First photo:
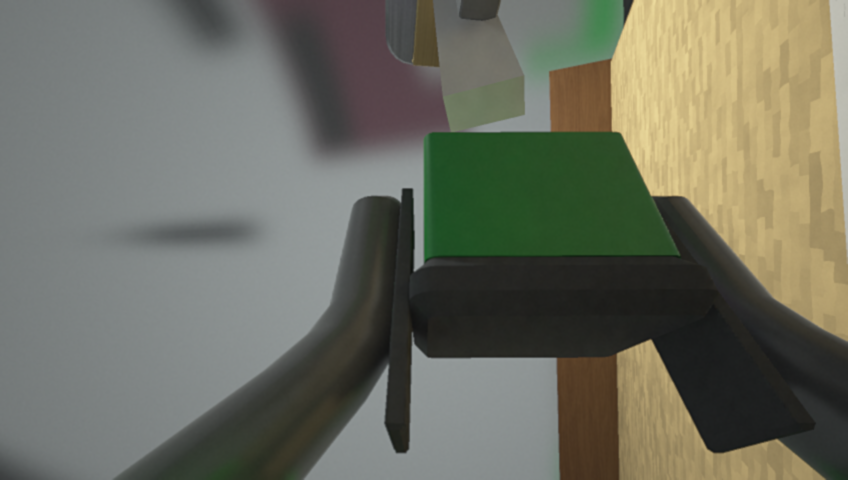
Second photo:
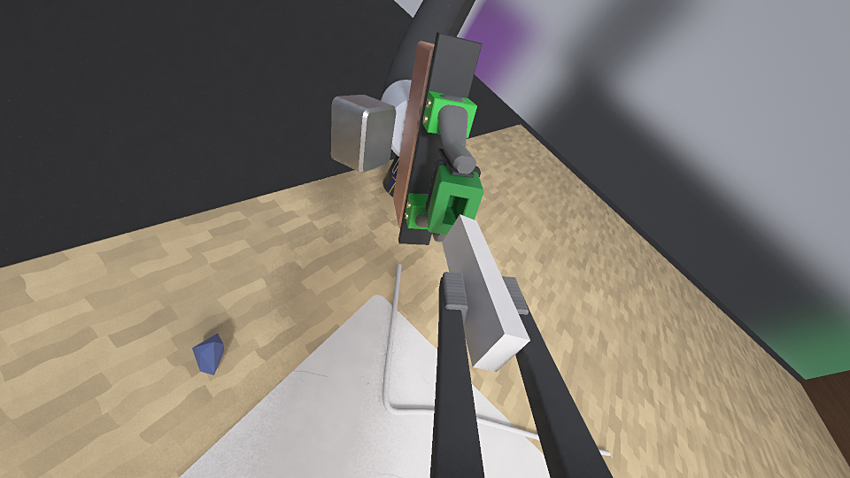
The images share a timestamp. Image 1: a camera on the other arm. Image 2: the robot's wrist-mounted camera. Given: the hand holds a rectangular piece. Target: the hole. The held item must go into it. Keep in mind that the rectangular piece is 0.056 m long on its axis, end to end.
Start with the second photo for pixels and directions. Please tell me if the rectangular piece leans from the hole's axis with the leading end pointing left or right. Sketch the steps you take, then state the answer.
Leading end at (459, 232)
50 mm back along its center line: (493, 333)
If it were straight, that would be at (474, 333)
The difference has a component of 19.4 px right
At about 3.65 px/mm, that's 19.4 / 3.65 = 5.3 mm
Its rear end leans asin(5.3 / 50) = 6° that way, so its leading end points left
Answer: Left
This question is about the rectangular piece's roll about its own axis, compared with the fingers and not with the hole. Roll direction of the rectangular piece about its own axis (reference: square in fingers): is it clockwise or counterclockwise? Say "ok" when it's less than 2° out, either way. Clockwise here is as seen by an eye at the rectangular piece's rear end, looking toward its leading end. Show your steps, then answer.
Across its leading end, its midline runs from (450, 245) to (468, 217)
Square in the fingers, that would run from (456, 246) to (462, 216)
So it's rolled about 21° clockwise
Answer: Clockwise
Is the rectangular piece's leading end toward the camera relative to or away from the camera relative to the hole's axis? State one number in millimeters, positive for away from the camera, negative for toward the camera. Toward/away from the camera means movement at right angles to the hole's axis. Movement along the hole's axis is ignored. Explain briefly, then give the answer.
The second photo: leading end at (459, 232), hole at (454, 212)
The first photo: leading end at (484, 106), hole at (507, 181)
Let g be the gap along the axis, d the offset away from the second photo's camera, and s the offset to the right in the second photo
s ≈ 0.6 mm
In the second photo it looks 8.4 mm out along the axis: 0.51 g + 0.86 d = 8.4
In the first photo it looks 15.1 mm out along the axis: 0.77 g - 0.43 d - 0.48 s = 15.1
Solving: g = 19.1 mm, d = -1.6 mm
Answer: -1.6
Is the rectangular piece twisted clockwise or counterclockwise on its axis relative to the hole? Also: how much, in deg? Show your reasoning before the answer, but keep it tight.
Across its leading end, its midline runs from (450, 245) to (468, 217)
Matched to the hole, that would run from (454, 246) to (464, 216)
So it's rolled about 15° clockwise
Answer: 15° clockwise
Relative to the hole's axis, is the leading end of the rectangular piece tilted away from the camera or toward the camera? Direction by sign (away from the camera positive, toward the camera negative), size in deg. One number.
-2
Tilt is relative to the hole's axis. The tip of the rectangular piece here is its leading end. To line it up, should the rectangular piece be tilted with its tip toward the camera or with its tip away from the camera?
Tilt it 2° with its tip away from the camera.
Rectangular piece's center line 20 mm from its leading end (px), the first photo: (473, 60)
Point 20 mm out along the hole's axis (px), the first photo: (493, 103)
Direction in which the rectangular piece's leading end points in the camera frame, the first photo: [0.02, 0.79, -0.61]
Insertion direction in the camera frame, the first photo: [0.00, 0.85, -0.52]
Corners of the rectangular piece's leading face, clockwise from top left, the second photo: (459, 214), (476, 221), (458, 248), (441, 242)
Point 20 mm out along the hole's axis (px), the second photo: (458, 236)
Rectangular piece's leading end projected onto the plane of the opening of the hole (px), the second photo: (455, 208)
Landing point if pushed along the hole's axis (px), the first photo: (497, 180)
